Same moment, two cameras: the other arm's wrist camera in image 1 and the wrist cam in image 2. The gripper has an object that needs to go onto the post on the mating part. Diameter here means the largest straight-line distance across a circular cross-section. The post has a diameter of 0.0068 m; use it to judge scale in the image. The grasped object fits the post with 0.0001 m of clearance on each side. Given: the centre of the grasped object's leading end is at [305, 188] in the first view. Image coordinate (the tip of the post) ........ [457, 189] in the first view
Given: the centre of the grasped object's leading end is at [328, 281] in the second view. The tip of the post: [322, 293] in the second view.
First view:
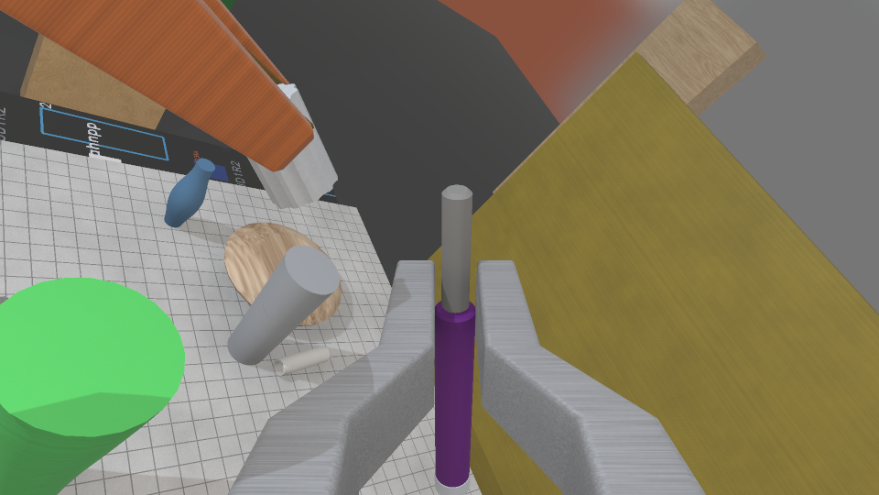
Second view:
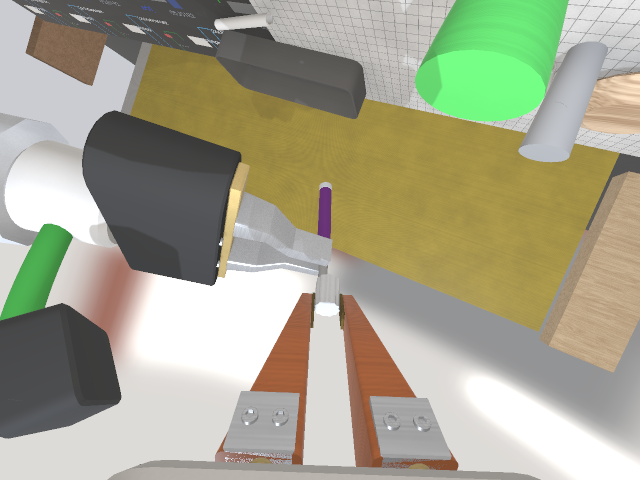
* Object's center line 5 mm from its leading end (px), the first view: [294, 167]
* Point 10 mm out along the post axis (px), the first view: [458, 145]
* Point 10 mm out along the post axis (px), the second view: [321, 307]
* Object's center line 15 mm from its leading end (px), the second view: [327, 302]
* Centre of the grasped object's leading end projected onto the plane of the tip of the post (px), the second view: [328, 275]
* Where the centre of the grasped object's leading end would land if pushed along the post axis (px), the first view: [307, 205]
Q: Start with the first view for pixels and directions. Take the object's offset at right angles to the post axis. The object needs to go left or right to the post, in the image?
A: Right
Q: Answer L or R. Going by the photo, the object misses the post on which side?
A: L
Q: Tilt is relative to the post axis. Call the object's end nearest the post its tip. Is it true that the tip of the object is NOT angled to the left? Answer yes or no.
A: yes
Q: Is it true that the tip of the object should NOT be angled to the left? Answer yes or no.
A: no
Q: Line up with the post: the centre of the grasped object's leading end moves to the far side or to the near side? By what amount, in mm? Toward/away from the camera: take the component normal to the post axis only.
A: Far side, 4.7 mm
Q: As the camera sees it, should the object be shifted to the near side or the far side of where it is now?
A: the far side
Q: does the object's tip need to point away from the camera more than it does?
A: no
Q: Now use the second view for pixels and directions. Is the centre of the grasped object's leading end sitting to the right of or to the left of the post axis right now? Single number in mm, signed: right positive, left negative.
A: 3.6
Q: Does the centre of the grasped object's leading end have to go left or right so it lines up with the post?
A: Left
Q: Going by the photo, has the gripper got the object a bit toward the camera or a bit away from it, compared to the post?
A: A bit toward the camera, 32.0 mm.
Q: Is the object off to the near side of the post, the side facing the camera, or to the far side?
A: near
